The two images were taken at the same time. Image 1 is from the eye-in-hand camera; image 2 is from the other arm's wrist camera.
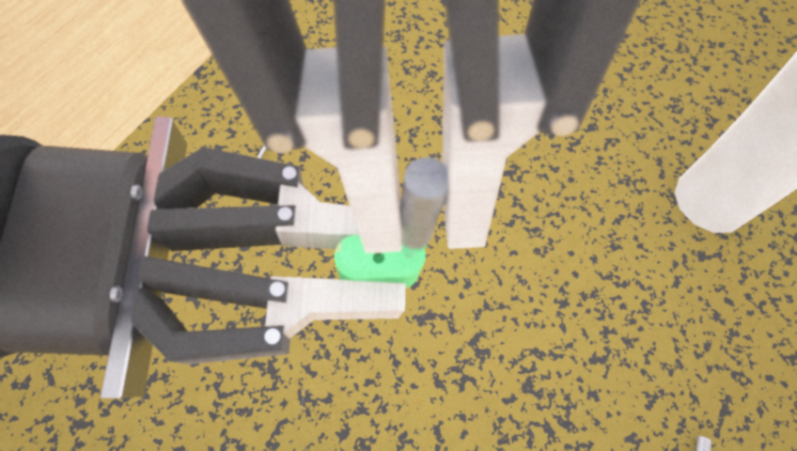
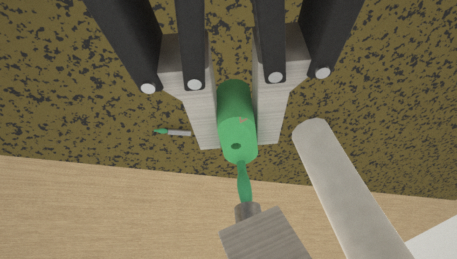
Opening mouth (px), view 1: [378, 257]
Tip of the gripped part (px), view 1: [408, 253]
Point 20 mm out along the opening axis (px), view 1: [379, 241]
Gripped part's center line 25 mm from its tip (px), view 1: [415, 227]
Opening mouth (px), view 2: [236, 146]
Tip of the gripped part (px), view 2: [240, 162]
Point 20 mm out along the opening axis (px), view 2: [239, 190]
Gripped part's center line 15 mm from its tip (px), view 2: [245, 194]
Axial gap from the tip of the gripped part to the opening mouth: 1.4 mm
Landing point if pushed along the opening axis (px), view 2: [240, 160]
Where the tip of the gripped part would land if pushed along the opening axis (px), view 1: [408, 254]
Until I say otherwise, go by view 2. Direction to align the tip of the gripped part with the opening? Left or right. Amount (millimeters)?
1.4 mm left
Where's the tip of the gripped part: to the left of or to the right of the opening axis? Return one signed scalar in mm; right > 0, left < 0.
1.4
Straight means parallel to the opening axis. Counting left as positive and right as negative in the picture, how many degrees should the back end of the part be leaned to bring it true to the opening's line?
2°
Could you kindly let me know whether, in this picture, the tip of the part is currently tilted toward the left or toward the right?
The tip is tilted toward the left.
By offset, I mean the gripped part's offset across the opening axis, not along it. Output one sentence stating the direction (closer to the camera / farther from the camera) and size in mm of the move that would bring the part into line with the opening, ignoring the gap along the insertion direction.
Move it 9.9 mm closer to the camera.
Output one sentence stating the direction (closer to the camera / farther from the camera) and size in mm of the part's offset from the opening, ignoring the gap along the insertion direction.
The part is 9.9 mm farther from the camera.
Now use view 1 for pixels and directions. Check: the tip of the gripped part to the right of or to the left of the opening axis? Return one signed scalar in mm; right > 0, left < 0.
9.9
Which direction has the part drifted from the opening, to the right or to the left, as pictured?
It has drifted to the right.
